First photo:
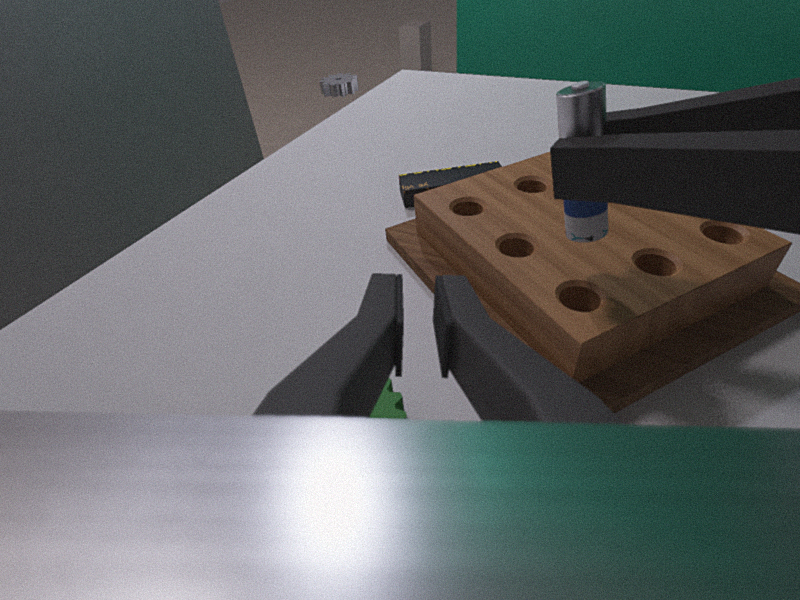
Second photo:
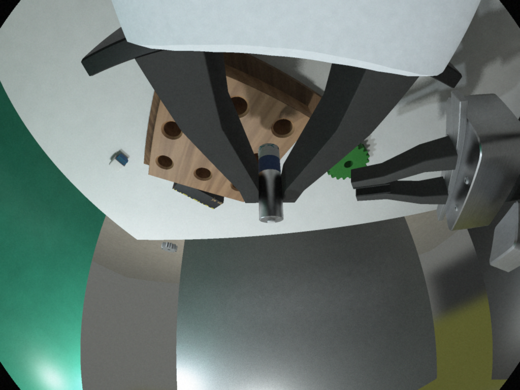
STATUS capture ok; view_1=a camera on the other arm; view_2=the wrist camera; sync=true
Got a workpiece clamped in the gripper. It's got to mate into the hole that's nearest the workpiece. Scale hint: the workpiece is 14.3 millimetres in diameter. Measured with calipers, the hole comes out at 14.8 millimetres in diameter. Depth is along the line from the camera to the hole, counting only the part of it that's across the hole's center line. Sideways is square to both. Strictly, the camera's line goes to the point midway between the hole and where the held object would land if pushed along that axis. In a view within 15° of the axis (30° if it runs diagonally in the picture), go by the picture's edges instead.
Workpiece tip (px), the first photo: [586, 233]
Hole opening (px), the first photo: [580, 295]
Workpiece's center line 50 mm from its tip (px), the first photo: [580, 87]
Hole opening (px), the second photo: [283, 128]
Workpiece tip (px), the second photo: [268, 149]
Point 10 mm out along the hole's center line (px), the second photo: [285, 136]
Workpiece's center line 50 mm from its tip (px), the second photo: [271, 220]
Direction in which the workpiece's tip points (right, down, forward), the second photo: [-0.01, -0.92, 0.39]
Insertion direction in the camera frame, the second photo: [-0.04, -0.80, 0.59]
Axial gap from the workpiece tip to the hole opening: 18 mm
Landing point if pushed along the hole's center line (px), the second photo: [266, 133]
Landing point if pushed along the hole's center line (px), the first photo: [577, 273]
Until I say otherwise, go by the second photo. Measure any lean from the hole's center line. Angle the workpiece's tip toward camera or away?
away
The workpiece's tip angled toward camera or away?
toward
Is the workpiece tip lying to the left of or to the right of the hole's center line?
Left
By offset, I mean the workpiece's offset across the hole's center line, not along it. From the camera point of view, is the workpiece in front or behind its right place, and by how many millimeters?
Behind, 3 mm
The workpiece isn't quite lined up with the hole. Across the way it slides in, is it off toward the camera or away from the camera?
away
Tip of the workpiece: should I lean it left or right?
Left.
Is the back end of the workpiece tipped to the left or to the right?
left
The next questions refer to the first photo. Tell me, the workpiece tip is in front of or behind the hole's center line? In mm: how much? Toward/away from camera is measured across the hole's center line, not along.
Behind, 13 mm
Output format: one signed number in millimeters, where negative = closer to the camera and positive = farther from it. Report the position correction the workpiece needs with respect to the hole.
-13
